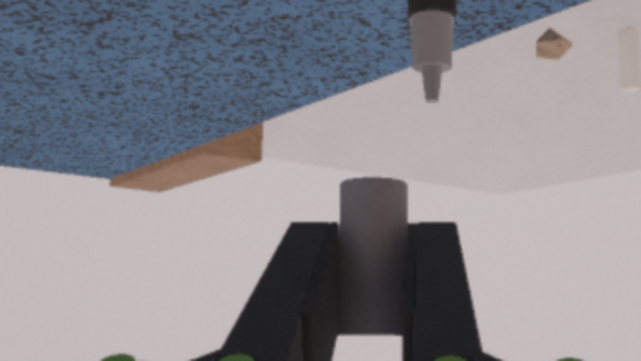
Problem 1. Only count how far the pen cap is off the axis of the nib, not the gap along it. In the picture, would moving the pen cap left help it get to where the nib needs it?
No
